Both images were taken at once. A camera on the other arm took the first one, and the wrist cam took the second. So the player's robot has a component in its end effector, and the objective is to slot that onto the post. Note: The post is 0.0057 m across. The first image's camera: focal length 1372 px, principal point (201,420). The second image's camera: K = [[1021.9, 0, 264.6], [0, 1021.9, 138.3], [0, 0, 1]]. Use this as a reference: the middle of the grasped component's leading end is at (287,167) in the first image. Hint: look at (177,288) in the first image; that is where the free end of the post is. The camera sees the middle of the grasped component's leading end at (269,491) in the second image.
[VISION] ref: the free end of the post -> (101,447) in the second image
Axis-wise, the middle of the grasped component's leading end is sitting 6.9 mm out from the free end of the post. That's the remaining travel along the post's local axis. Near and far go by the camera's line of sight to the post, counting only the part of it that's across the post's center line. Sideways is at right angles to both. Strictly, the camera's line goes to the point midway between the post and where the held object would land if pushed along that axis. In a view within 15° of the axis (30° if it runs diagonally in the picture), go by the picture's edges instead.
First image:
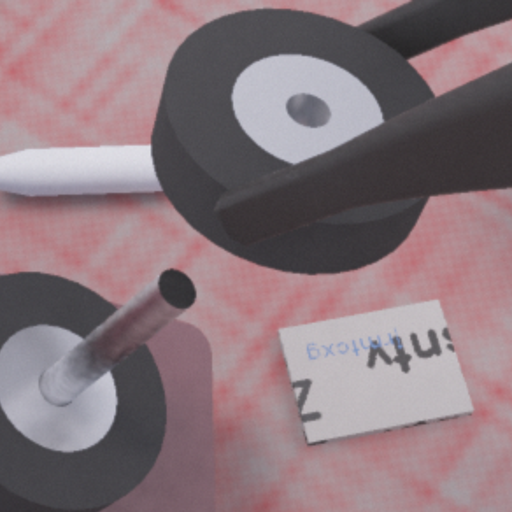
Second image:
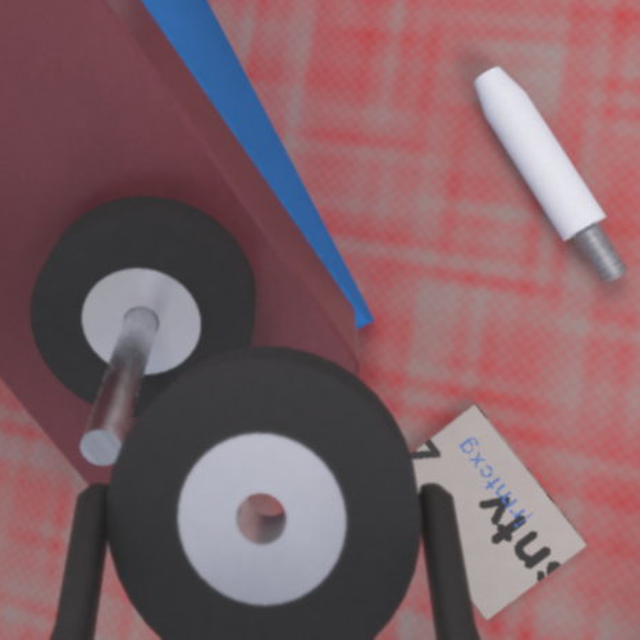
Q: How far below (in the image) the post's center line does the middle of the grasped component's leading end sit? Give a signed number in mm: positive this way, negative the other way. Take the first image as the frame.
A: -2.9

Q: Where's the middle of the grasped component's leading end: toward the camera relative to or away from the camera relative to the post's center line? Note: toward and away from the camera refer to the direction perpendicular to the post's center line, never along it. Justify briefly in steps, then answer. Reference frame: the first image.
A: The first image: leading end at (287,167), post at (177,288)
The second image: leading end at (269,491), post at (101,447)
Let g be the gap along the axis, d the offset away from the first image's camera, and s the offset downward in the first image
s ≈ -2.9 mm
In the first image it looks 21.7 mm out along the axis: 0.67 g + 0.74 d + 0.01 s = 21.7
In the second image it looks 22.4 mm across the axis (right is positive): 0.99 d + 0.14 s = 22.4
Solving: g = 7.0 mm, d = 23.0 mm
So: Away

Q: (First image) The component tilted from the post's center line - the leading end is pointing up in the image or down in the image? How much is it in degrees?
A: 21 deg down

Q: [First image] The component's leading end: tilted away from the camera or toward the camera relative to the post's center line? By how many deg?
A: 7 deg away
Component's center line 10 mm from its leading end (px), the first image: (306,114)
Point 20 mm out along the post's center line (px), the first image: (266,216)
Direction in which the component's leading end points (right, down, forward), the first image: [-0.20, 0.53, 0.82]
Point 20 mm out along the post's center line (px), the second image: (67,552)
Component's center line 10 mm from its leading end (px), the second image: (261,516)
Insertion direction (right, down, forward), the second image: [0.04, -0.33, 0.94]
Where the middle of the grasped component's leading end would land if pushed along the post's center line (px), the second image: (272,458)
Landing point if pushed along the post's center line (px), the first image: (258,192)
